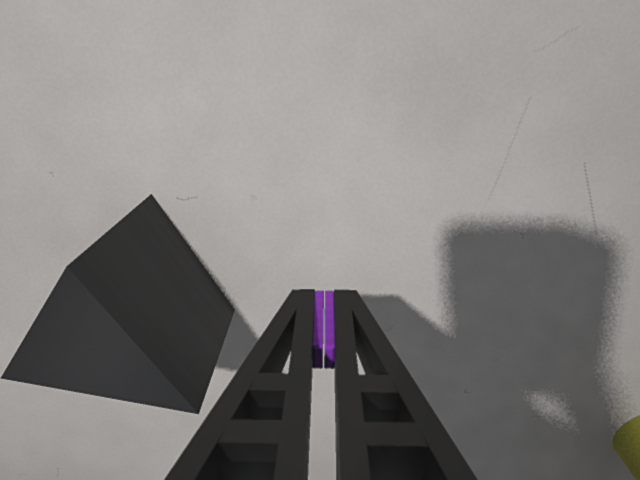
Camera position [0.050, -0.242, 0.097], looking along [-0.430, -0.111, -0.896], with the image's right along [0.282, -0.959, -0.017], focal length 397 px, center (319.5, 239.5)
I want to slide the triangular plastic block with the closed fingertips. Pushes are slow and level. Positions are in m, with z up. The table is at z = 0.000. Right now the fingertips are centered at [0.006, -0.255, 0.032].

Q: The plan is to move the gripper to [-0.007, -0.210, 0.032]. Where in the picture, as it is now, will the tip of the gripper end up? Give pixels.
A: [89, 294]

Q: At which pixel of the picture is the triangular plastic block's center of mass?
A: [132, 303]

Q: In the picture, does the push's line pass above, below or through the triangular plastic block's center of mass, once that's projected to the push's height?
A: Above it

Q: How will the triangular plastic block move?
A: It slides, and turns counterclockwise by about 35° (seen from above).

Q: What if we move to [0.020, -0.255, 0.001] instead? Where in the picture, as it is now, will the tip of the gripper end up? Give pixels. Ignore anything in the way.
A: [340, 185]

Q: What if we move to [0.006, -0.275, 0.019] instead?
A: [409, 288]
